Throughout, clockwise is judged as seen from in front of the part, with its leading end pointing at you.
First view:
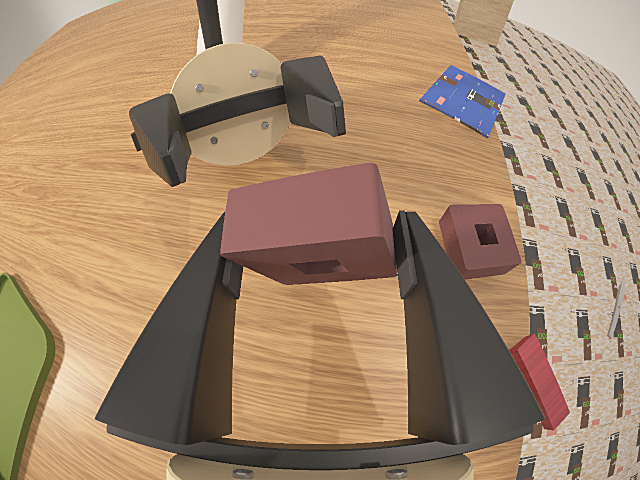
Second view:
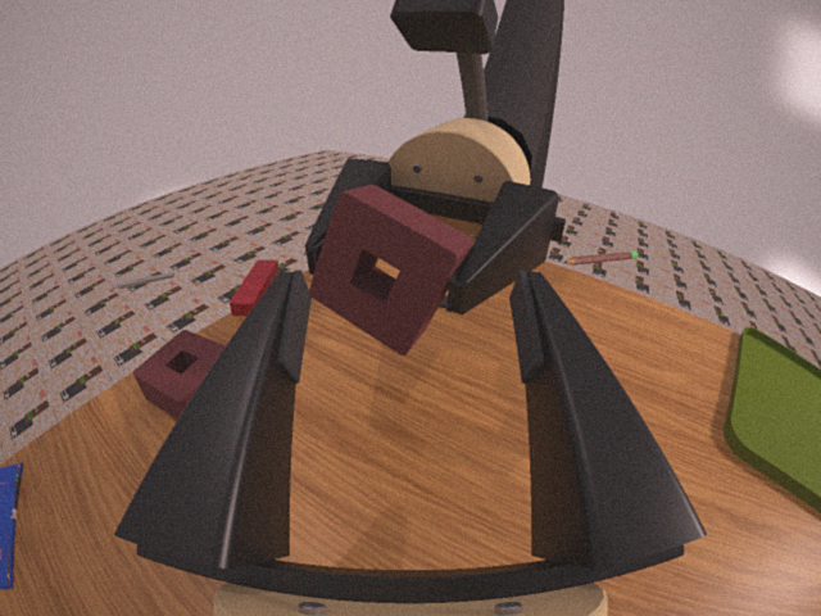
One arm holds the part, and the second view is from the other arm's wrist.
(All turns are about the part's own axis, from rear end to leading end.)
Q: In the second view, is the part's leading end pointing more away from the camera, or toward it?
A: toward
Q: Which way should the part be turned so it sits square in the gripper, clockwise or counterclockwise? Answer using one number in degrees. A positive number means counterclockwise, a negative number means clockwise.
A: 19
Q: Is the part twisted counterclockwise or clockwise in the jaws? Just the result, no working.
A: clockwise
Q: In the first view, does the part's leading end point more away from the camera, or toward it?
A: away
